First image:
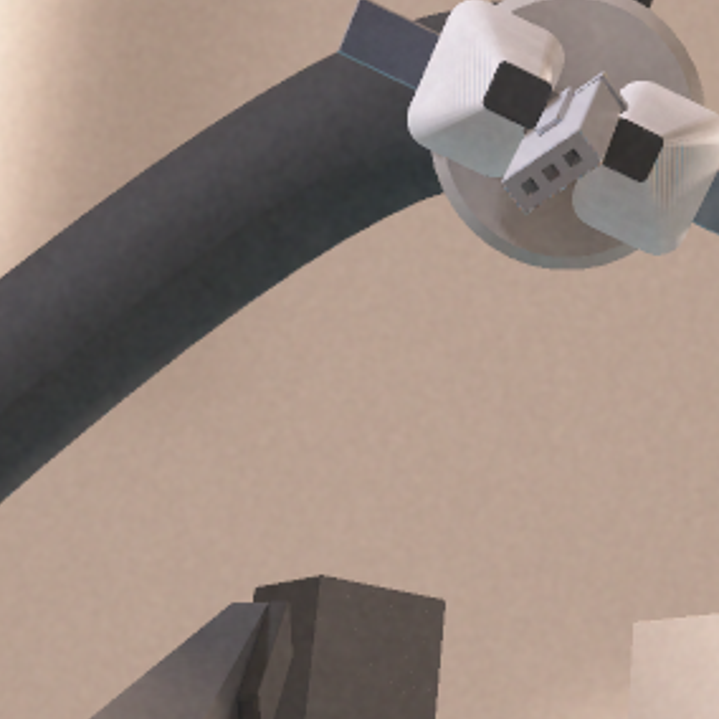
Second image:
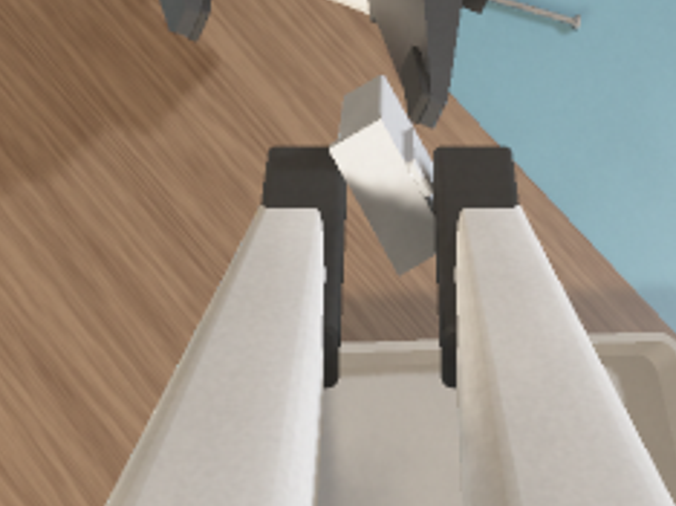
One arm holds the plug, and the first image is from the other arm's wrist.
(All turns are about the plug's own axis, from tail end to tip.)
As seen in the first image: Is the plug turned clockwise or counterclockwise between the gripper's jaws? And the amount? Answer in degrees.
30 degrees clockwise

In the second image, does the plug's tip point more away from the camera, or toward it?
away

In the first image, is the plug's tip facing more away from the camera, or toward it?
toward
